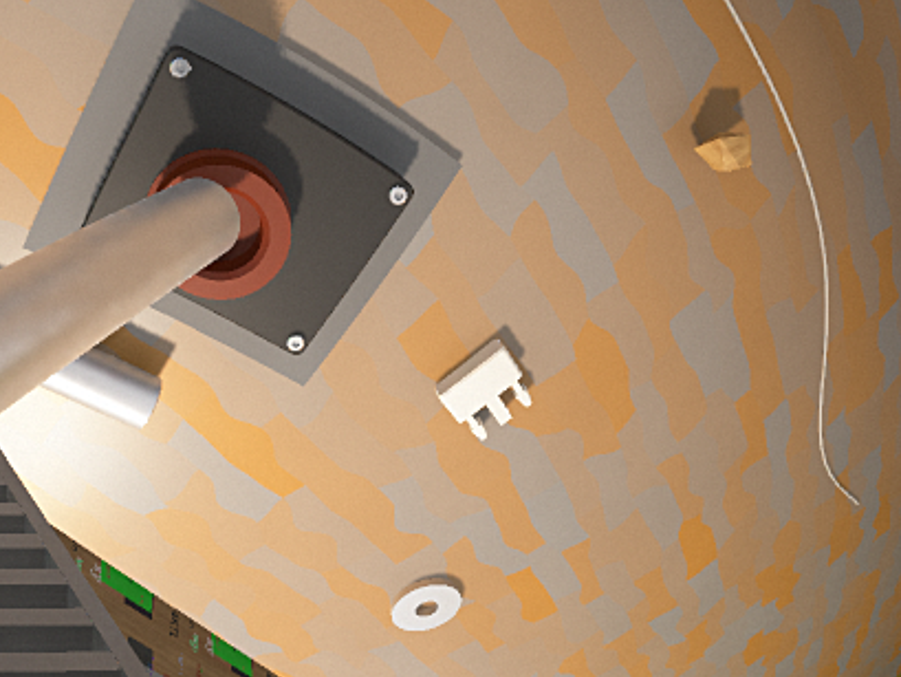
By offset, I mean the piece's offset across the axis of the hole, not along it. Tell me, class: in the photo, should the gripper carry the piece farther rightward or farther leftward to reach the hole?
It should carry it farther rightward.
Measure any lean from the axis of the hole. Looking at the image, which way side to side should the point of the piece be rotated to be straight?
Left
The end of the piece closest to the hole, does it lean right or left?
It leans right.
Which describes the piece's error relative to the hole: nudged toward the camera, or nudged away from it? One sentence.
It's nudged toward the camera.
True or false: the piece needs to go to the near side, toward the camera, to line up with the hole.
False
